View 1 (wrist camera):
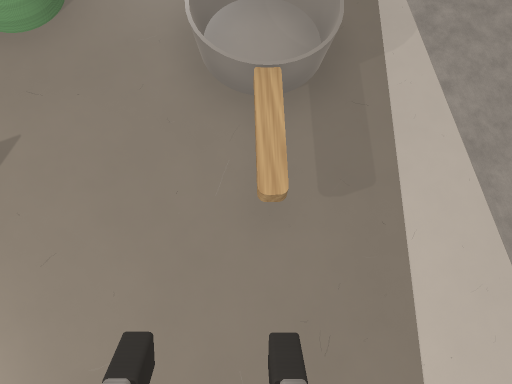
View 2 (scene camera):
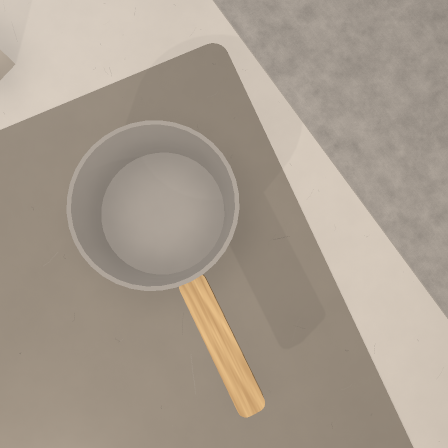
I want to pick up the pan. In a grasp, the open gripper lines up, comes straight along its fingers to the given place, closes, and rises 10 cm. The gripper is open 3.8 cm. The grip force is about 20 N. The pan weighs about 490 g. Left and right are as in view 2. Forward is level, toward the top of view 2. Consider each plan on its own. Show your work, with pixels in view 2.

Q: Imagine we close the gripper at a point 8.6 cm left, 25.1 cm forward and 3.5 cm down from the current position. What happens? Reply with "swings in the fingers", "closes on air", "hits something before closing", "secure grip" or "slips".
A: Open fingertips: (108, 227) and (173, 198)
Their height above the table: 14.5 cm
Way in: clear.
Between the pads: nothing. They close 12.5 cm short of it.
Answer: closes on air

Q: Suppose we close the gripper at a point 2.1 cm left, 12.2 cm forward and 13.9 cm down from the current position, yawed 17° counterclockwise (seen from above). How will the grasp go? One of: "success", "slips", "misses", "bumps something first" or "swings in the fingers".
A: Open fingertips: (231, 415) and (268, 381)
Their height above the table: 4.1 cm
Way in: clear.
The fingers overlap it by 1.2 cm from their tips.
Width at the pads: 2.3 cm
Once gripped, the pads press on it about 5° from head-on.
Weight: about 490 g
Center of mass: (163, 217)
That's more twist than the pads can resist.
Answer: swings in the fingers
